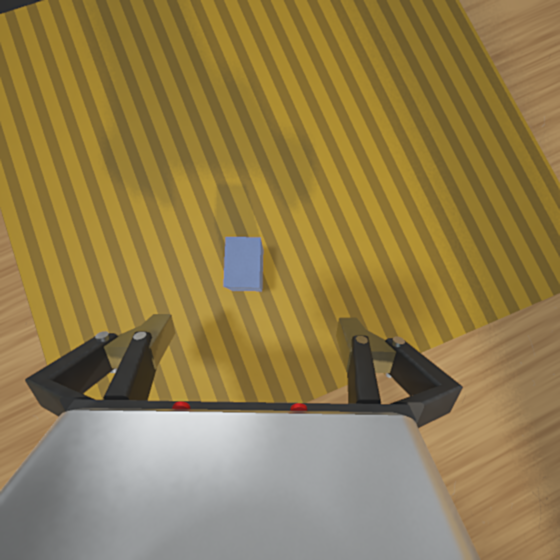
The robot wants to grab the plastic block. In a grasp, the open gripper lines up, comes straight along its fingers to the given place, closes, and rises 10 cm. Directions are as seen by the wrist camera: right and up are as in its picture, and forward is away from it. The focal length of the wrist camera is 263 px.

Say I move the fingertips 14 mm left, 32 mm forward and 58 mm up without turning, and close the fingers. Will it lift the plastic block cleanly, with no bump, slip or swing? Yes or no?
No

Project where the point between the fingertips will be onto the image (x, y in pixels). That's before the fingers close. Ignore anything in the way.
(238, 220)
